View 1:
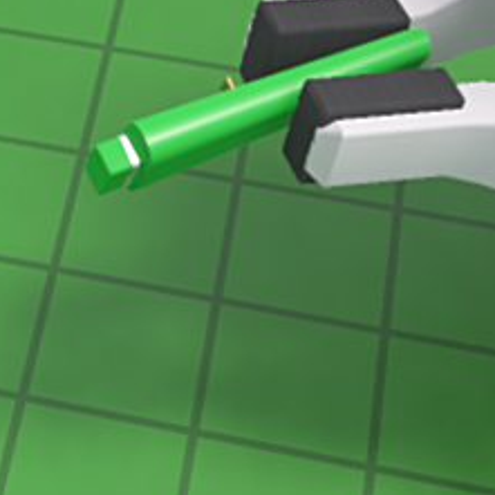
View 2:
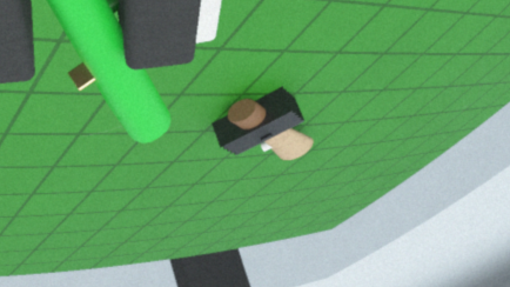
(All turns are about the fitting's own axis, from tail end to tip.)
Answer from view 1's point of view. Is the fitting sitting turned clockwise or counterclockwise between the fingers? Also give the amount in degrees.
25° clockwise
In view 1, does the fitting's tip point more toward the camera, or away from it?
Toward
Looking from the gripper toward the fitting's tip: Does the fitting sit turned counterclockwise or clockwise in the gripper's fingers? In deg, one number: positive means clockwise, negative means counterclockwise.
-25
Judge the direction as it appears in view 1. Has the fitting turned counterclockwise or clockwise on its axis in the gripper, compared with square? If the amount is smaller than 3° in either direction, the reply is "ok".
Clockwise
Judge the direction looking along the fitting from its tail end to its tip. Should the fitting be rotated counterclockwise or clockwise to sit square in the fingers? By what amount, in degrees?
25° clockwise
